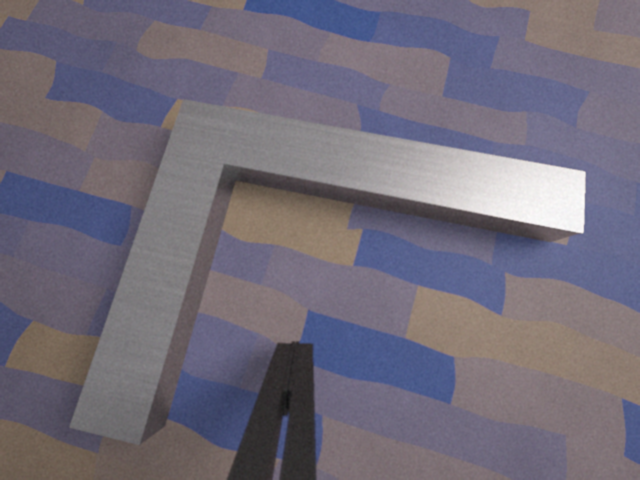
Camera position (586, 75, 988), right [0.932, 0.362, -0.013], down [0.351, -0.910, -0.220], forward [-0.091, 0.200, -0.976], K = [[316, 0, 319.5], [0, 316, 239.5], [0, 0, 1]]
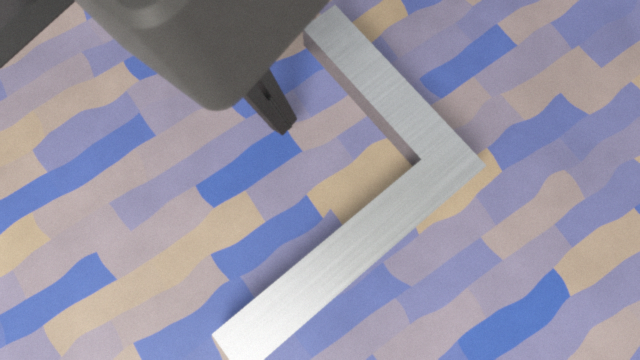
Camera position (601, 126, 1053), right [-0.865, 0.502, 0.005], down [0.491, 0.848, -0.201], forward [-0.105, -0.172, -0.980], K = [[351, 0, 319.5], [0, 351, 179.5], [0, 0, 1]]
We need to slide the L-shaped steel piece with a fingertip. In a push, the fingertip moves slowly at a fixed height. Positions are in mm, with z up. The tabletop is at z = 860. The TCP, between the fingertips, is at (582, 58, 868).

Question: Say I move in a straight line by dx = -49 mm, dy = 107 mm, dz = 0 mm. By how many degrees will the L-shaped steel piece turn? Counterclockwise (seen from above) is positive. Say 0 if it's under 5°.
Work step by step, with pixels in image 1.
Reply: The push goes from (295, 352) to (284, 71).
In image 1, it goes mostly up.
The center of mass is at (293, 213).
The push's line passes through the center of mass.
Pushing up, through the center of mass, slides it with almost no turn.
Answer: 0
